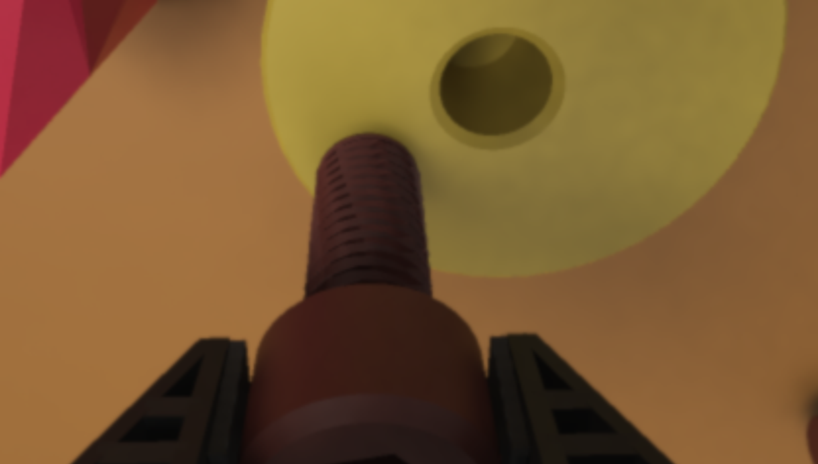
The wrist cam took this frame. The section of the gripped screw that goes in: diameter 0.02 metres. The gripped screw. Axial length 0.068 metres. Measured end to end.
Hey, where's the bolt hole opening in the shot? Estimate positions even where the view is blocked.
(497, 90)

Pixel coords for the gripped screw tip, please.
(368, 175)

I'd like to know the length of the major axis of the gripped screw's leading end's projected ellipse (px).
95

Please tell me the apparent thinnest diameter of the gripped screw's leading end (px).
79

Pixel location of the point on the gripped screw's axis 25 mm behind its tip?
(368, 259)

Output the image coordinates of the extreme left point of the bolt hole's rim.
(441, 101)

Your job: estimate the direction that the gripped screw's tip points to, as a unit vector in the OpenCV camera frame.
[-0.03, -0.46, 0.89]

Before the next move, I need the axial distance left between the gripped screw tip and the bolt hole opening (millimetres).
1.9

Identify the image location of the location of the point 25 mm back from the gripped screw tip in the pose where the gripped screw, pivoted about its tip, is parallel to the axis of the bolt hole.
(370, 257)

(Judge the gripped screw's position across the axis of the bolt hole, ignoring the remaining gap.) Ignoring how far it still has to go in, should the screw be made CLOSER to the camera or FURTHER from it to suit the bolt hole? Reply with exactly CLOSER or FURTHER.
CLOSER

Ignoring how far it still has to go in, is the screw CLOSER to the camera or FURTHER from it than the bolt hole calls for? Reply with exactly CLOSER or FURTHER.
FURTHER

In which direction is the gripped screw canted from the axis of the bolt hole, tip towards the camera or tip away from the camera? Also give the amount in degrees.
1° towards

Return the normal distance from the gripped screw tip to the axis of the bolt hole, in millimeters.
29.2
